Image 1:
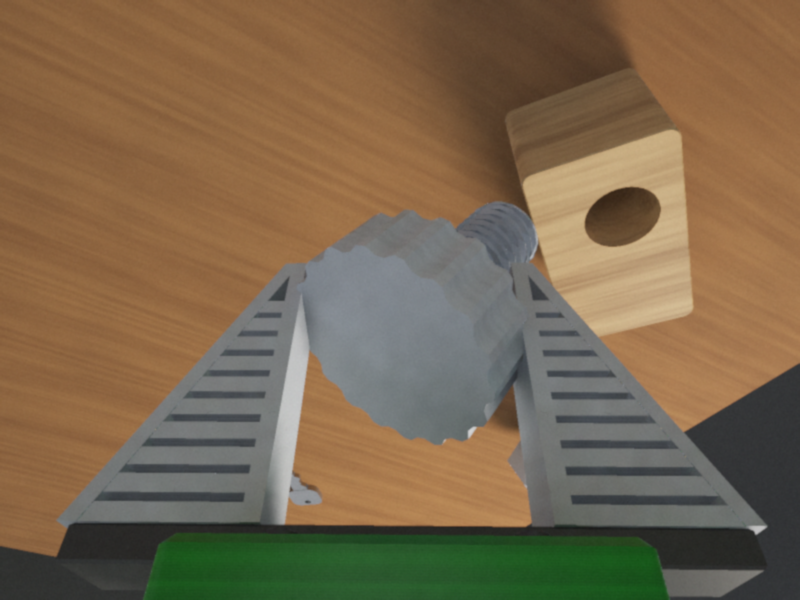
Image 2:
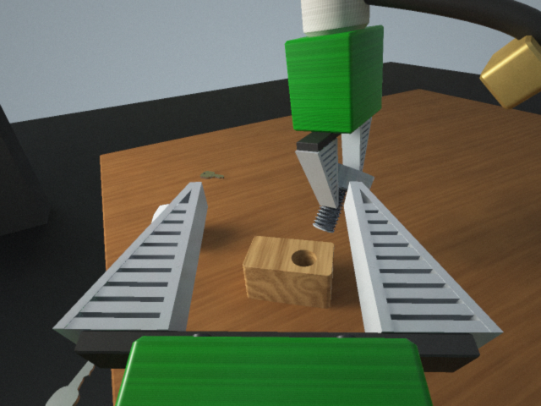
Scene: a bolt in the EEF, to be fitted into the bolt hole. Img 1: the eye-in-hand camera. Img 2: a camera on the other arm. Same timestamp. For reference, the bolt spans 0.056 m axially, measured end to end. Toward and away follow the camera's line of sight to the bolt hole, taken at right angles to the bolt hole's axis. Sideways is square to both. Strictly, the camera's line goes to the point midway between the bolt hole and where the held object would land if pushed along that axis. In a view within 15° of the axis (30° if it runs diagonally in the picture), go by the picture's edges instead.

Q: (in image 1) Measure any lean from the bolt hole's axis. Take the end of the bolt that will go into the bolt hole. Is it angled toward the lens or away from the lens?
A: Away from the lens

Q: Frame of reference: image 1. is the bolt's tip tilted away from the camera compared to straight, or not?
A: yes

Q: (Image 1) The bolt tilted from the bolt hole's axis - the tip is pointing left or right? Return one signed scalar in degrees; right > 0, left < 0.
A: 26.3

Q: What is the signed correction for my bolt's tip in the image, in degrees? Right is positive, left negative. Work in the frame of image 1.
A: -26.3°
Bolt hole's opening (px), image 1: (622, 218)
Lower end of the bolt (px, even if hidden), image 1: (504, 234)
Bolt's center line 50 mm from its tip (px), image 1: (402, 336)
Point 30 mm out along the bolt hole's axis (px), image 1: (655, 292)
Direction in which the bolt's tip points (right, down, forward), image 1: [0.55, -0.50, 0.67]
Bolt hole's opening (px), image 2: (303, 257)
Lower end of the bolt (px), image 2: (323, 228)
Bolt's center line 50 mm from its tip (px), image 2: (344, 174)
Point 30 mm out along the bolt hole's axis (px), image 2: (303, 227)
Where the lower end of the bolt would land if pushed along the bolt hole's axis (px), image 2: (322, 235)
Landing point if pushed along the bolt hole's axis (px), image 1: (501, 217)

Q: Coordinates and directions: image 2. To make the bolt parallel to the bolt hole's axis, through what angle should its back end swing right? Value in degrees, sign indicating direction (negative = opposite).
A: -19.9

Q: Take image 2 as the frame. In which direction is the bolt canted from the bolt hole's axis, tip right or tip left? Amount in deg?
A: Left, 19.9°
